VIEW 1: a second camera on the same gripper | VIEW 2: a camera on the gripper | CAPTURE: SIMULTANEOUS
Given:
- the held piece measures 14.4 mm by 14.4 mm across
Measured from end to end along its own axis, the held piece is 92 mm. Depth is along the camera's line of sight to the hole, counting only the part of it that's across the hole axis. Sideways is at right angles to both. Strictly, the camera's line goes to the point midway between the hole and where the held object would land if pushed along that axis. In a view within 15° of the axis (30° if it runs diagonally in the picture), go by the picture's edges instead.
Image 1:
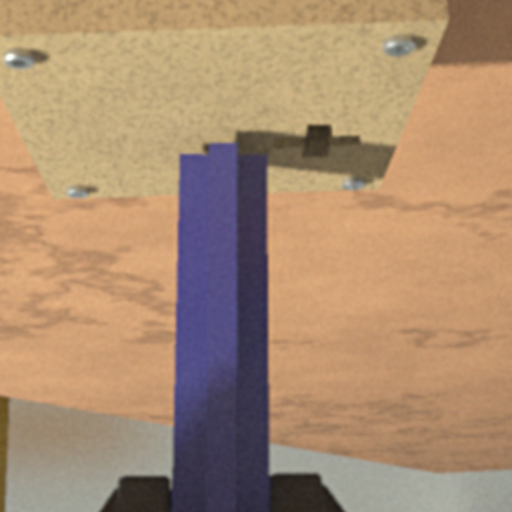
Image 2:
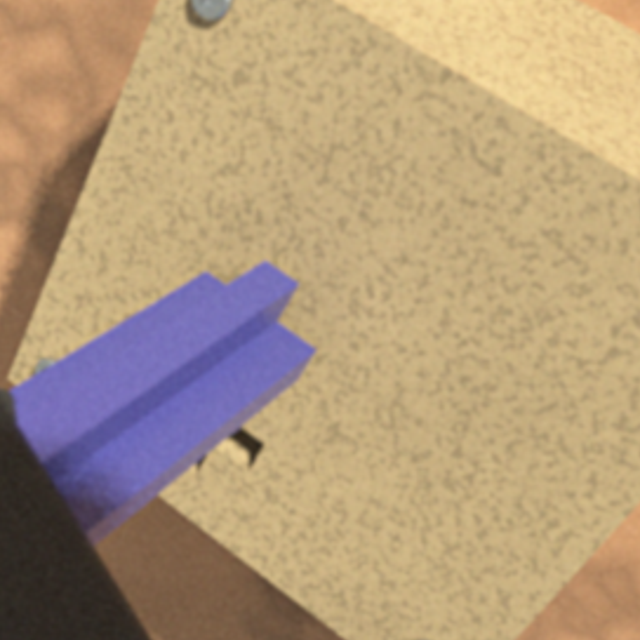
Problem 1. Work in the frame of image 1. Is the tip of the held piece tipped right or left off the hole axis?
Right
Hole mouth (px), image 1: (317, 141)
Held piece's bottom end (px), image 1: (223, 158)
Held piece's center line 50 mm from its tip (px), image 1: (221, 470)
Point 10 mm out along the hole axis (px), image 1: (321, 198)
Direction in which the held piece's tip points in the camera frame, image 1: [0.02, -0.95, 0.32]
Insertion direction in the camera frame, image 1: [-0.02, -0.95, 0.32]
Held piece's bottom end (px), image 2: (251, 325)
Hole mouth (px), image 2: (205, 419)
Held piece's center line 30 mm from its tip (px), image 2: (98, 432)
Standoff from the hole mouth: 3 mm
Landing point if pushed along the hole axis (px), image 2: (262, 316)
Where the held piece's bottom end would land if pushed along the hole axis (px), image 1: (222, 144)
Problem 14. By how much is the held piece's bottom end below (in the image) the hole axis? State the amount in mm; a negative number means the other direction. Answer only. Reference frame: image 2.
-5
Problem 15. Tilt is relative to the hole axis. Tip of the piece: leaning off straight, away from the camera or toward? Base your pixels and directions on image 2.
Away
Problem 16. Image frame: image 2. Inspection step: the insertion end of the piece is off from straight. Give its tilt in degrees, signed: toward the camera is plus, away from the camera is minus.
-2°
